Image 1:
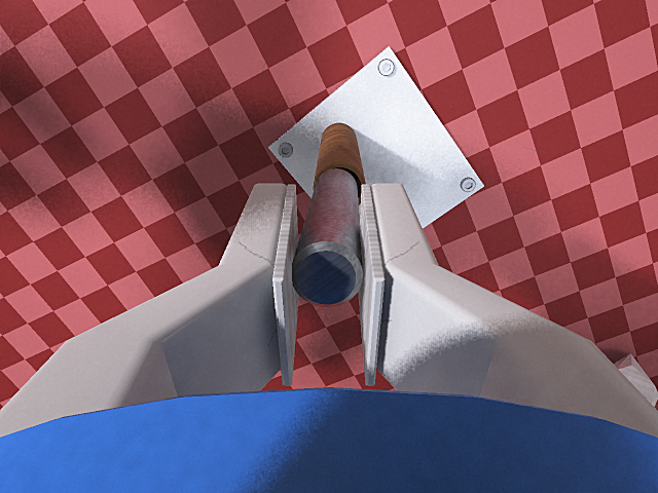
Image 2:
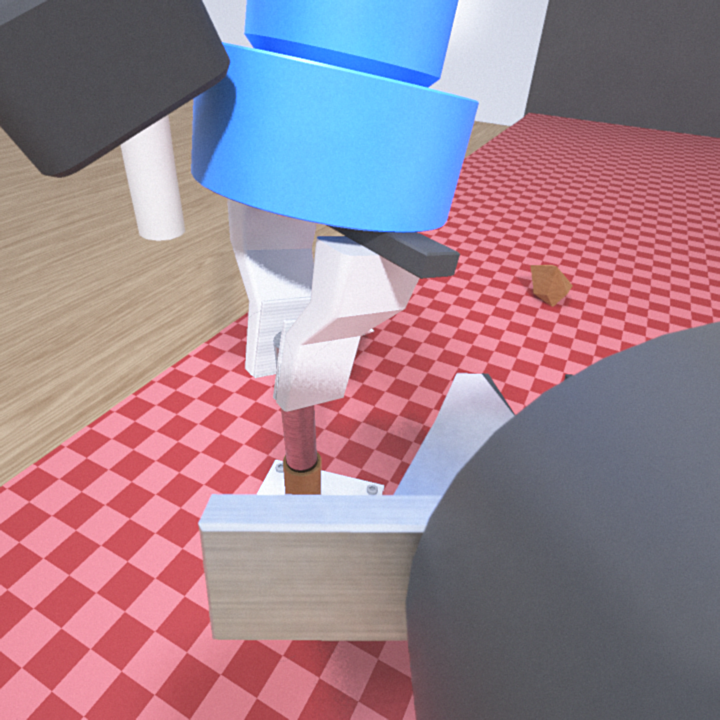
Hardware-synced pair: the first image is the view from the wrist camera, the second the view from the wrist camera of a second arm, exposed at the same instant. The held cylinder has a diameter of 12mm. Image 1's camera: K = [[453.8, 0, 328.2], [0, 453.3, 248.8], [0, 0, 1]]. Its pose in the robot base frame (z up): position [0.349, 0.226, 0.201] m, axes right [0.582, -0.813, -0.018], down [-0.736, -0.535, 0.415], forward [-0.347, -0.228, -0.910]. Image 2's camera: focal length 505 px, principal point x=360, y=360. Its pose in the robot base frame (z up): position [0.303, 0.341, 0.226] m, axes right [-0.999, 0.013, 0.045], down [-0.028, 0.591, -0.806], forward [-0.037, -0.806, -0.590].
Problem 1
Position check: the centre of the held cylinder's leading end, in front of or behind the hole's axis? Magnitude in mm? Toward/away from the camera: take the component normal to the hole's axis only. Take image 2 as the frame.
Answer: 1 mm in front
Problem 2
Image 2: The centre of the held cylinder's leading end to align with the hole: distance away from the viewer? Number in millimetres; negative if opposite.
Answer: 1
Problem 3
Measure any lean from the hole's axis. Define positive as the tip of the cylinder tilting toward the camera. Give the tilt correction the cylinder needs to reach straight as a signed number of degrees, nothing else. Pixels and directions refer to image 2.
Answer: 2.7
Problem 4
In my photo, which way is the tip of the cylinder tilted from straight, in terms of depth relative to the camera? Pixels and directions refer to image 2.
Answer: Away from the camera
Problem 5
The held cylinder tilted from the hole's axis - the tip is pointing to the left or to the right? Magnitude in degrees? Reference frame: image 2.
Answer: 1.8° right
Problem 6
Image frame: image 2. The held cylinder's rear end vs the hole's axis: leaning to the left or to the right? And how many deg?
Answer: 1.8° left
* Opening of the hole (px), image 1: x=339, y=189
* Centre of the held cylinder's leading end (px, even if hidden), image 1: x=336, y=188
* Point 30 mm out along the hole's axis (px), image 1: x=340, y=227
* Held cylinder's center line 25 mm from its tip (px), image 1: x=333, y=214
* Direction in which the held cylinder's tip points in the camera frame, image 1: [0.04, -0.37, 0.93]
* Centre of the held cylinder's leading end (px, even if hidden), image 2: x=301, y=459
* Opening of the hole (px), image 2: x=302, y=460
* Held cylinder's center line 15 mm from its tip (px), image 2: x=299, y=433
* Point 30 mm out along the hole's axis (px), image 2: x=300, y=403
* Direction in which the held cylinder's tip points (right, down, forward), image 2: [-0.02, 0.78, 0.63]
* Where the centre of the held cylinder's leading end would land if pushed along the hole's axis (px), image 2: x=301, y=462
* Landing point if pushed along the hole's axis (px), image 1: x=336, y=186
